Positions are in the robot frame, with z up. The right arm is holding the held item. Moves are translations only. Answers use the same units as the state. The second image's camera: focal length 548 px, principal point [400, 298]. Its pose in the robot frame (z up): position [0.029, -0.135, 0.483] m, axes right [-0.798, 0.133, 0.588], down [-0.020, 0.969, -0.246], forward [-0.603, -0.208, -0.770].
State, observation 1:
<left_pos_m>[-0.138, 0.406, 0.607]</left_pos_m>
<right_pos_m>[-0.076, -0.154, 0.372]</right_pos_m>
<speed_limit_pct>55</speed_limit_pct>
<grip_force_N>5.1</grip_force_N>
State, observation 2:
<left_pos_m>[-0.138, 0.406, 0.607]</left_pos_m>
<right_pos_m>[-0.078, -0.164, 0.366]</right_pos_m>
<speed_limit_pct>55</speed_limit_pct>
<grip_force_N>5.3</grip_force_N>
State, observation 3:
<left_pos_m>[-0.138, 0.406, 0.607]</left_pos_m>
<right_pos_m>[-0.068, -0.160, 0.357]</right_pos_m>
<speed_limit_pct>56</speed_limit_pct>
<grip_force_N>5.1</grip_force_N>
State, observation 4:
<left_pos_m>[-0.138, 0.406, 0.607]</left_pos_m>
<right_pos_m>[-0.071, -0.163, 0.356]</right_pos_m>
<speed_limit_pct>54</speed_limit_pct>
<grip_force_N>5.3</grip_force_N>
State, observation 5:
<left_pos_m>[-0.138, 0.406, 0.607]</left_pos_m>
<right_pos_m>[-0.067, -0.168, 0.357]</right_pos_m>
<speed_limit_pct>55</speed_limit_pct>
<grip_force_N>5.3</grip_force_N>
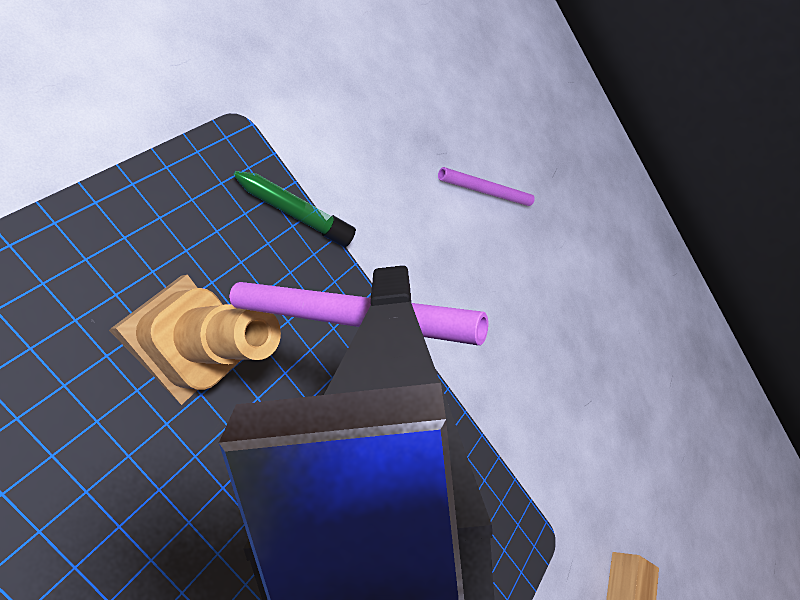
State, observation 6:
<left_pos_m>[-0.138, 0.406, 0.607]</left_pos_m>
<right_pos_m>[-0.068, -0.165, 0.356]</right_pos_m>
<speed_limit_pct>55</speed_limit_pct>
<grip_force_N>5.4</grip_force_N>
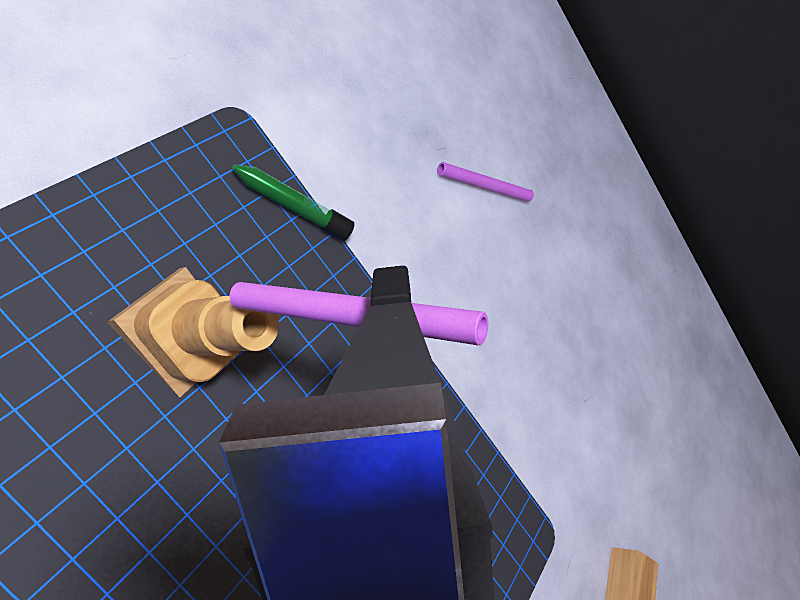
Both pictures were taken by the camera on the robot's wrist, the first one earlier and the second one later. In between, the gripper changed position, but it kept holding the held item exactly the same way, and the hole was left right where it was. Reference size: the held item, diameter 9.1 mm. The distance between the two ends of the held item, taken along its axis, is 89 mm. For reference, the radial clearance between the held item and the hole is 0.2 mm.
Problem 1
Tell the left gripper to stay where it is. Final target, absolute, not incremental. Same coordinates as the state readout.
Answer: [-0.138, 0.406, 0.607]
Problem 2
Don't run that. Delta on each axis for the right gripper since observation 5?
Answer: [-0.001, 0.003, -0.001]
